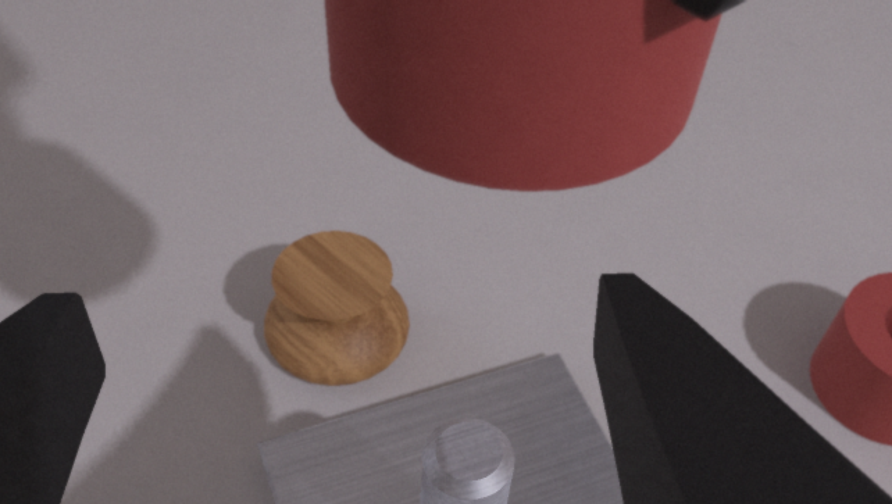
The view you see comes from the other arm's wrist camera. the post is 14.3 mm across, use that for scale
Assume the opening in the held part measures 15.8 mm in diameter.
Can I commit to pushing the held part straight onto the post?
Yes. It's lined up and straight, so push it straight on.
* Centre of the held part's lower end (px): [512, 69]
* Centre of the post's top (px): [469, 450]
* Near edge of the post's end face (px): [465, 480]
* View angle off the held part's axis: 55°
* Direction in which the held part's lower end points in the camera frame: [-0.07, 0.62, 0.79]
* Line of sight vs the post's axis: 31°
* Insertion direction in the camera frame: [-0.07, 0.61, 0.79]
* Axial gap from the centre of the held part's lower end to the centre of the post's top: 68 mm
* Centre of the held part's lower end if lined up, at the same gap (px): [511, 69]
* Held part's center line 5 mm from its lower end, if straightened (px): [518, 20]
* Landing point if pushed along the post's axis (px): [470, 450]
